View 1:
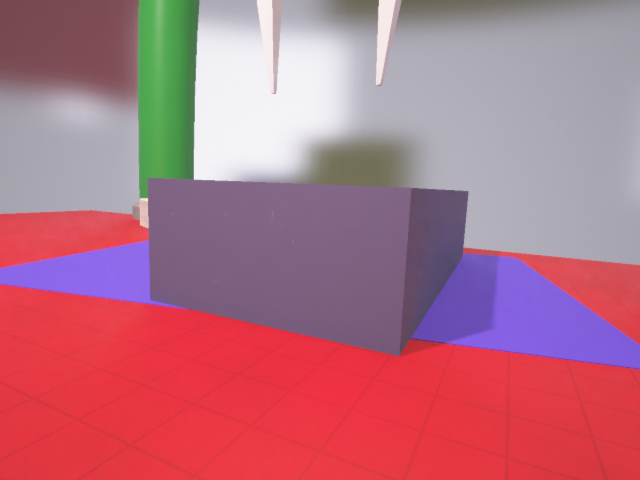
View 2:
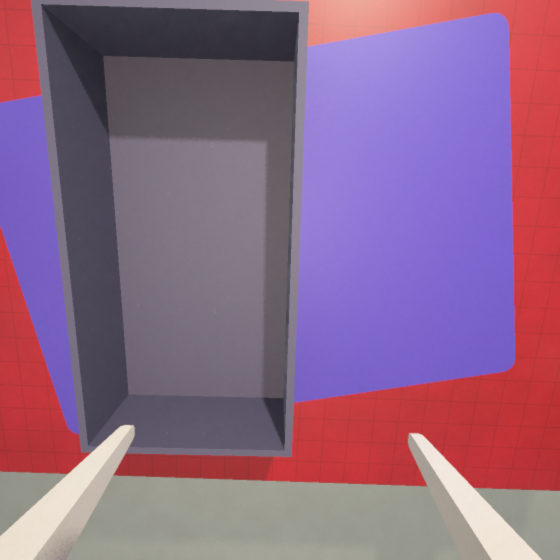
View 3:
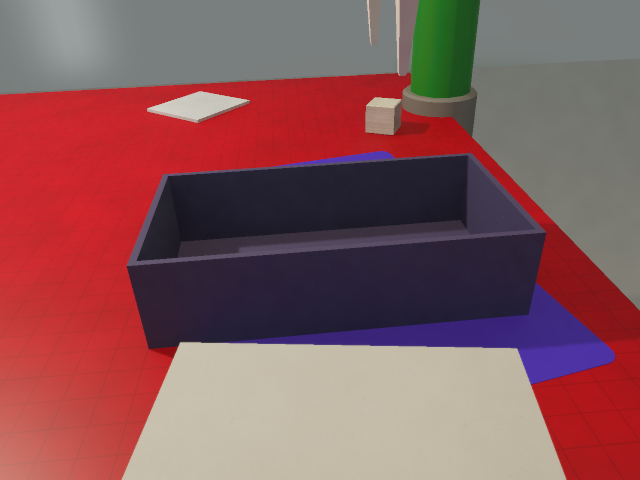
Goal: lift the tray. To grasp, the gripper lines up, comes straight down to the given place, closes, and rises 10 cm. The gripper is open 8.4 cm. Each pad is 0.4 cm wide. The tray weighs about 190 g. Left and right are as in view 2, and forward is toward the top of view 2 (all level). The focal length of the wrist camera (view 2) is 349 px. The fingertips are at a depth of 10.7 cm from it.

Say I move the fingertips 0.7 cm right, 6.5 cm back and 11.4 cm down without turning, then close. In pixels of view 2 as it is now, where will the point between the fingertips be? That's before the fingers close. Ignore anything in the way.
(285, 409)

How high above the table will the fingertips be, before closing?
1.2 cm

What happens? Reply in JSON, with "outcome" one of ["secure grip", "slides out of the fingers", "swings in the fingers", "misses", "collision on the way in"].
{"outcome": "collision on the way in"}

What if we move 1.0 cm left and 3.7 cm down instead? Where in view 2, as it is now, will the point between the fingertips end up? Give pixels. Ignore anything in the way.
(250, 375)

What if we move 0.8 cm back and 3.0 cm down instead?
(273, 401)
